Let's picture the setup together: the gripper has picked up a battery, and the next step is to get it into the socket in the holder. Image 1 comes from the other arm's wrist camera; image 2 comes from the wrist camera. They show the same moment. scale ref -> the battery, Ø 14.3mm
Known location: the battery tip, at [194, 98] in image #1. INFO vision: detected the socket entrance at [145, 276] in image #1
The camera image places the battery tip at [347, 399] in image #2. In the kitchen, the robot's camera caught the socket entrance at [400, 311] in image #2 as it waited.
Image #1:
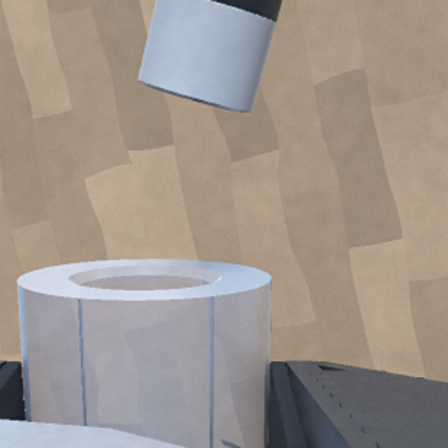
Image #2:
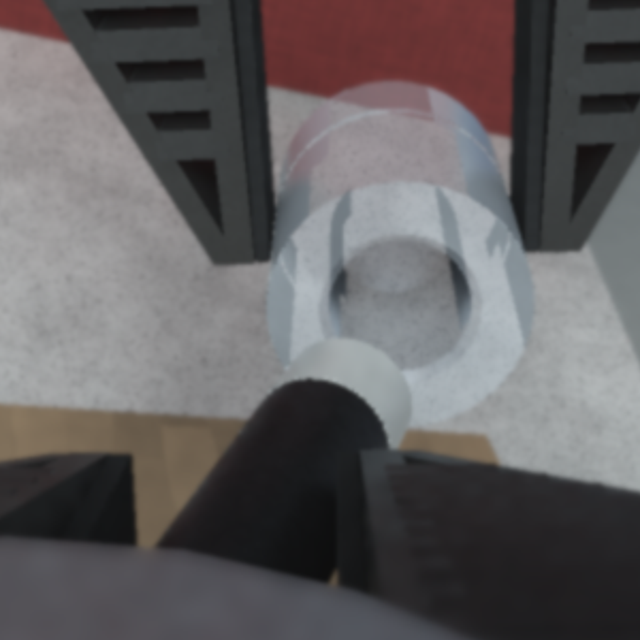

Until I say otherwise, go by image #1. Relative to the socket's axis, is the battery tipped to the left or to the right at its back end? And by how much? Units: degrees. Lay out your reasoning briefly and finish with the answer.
Tip at [194, 98]
10 mm back along its center line: [216, 11]
If it were straight, that would be at [194, 9]
The difference has a component of 21.7 px to the right
At about 8.5 px/mm, that's 21.7 / 8.5 = 2.6 mm
Its back end leans asin(2.6 / 10) = 15° that way, so its tip points to the left
Answer: Right, 15°

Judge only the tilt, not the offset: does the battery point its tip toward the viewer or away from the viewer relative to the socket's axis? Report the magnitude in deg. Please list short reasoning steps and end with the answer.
If it were straight, the battery would be seen about 91° from end-on
It's seen about 87° from end-on
Its back end leans 91 - 87 = 4° toward the viewer, so its tip points away from the viewer
Answer: Away, 4°
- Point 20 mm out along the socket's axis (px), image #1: [141, 113]
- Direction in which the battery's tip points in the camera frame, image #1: [-0.26, 0.91, 0.34]
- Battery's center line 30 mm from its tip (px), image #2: [259, 540]
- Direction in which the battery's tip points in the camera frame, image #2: [0.25, -0.48, 0.84]
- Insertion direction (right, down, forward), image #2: [-0.01, -0.55, 0.83]
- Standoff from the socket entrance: 21.8 mm
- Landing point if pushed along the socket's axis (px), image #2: [346, 311]
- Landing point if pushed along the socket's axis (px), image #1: [196, 277]
